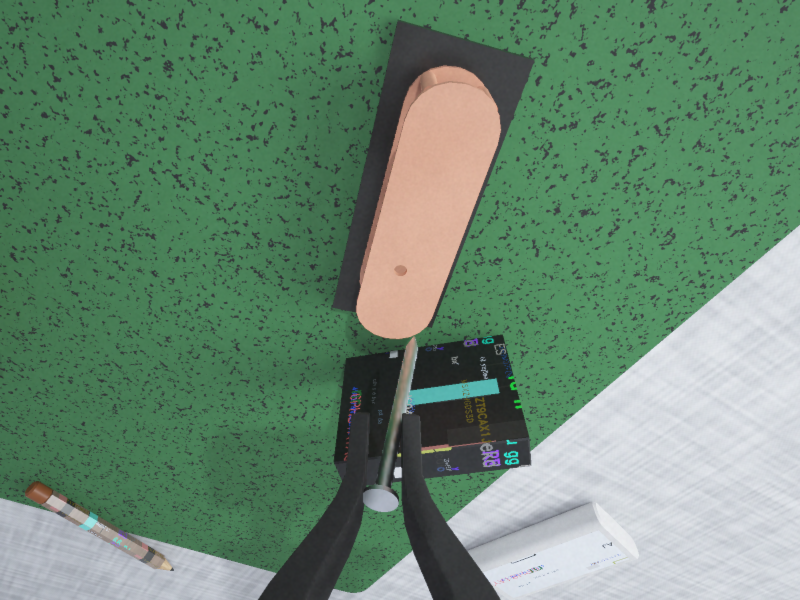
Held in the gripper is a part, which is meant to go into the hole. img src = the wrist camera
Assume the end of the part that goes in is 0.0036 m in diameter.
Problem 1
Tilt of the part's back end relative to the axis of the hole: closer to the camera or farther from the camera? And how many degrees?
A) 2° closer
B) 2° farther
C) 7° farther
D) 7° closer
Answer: A
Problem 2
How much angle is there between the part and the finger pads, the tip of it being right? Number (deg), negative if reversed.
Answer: 9
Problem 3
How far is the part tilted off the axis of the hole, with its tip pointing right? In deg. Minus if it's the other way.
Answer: 9
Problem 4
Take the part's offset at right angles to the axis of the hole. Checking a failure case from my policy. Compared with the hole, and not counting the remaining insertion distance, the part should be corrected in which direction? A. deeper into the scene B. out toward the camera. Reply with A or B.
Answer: B
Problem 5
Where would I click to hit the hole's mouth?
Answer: [400, 270]
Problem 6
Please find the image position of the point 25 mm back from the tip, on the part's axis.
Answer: [402, 395]
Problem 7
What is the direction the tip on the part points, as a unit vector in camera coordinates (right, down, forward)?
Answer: [0.16, -0.56, 0.81]
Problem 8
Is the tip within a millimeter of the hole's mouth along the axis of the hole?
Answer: no
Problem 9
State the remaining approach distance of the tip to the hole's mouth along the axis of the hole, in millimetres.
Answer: 28.8 mm
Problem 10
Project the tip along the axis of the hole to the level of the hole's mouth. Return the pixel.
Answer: [412, 283]
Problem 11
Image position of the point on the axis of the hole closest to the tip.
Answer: [400, 323]
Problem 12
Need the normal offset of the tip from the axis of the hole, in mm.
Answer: 6.8
